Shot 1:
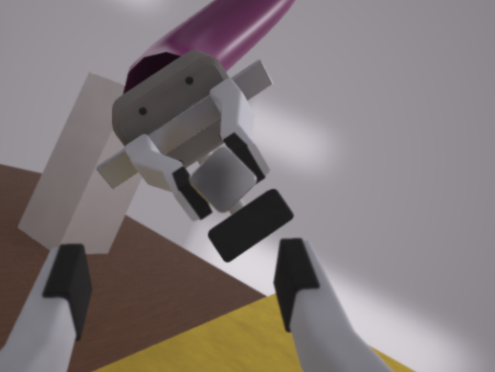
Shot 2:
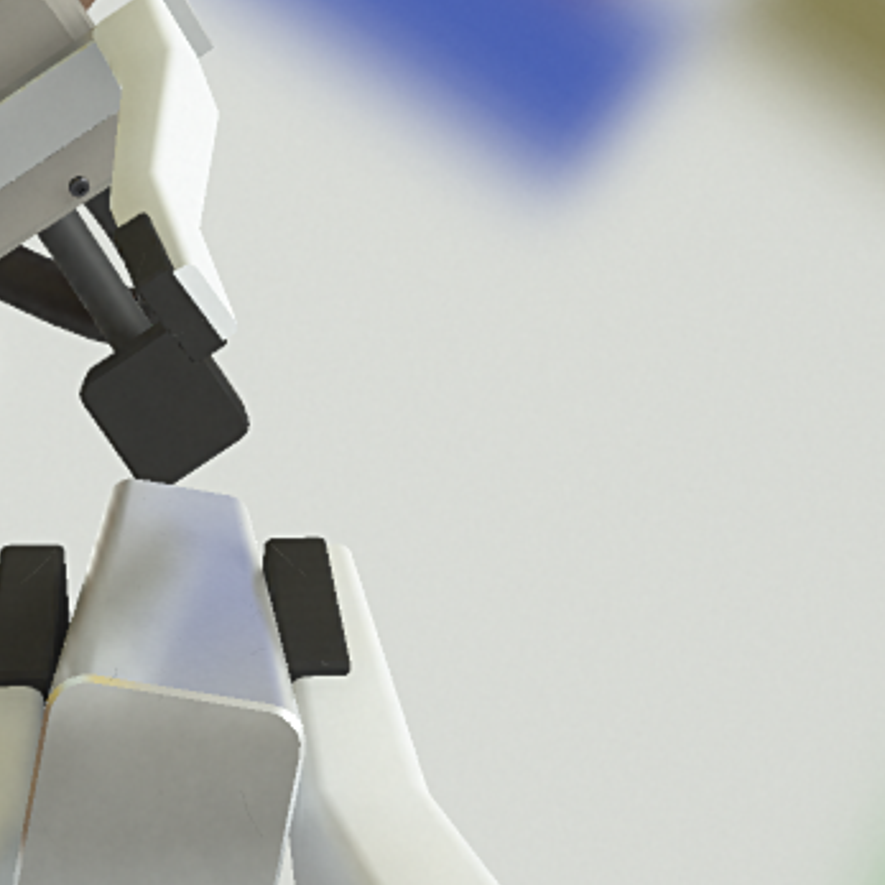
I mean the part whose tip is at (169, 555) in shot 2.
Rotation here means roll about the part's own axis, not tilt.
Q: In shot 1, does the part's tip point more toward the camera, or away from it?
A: Toward
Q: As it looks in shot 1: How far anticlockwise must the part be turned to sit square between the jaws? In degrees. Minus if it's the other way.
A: -11
